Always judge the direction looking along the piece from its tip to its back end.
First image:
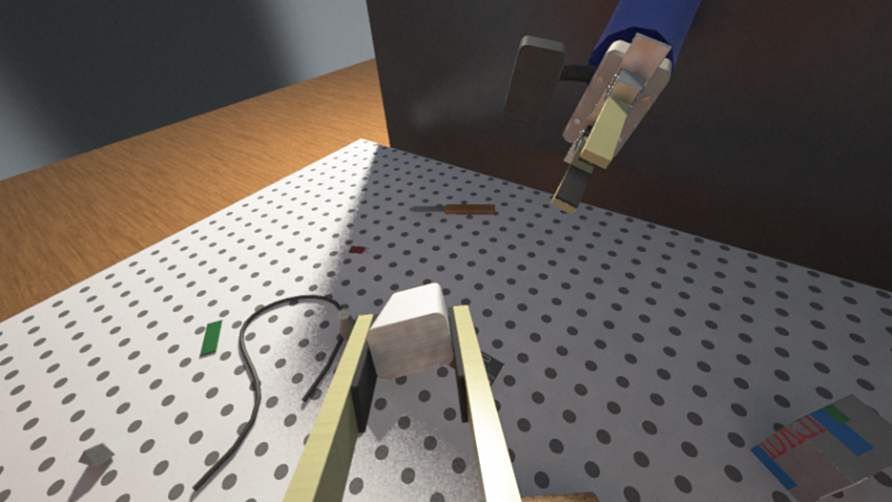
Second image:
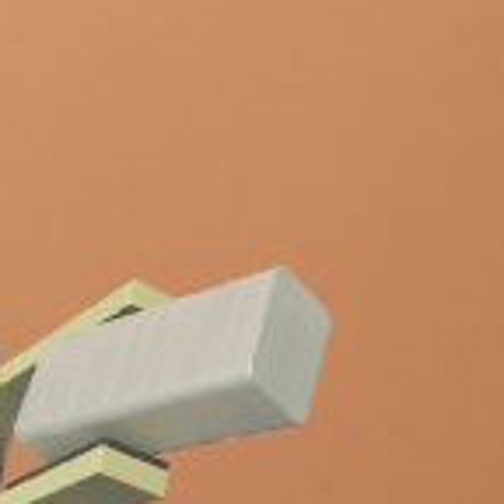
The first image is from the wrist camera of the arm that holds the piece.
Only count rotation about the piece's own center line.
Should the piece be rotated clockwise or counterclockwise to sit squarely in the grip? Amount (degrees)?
counterclockwise, 9°
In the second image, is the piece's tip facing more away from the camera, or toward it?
toward
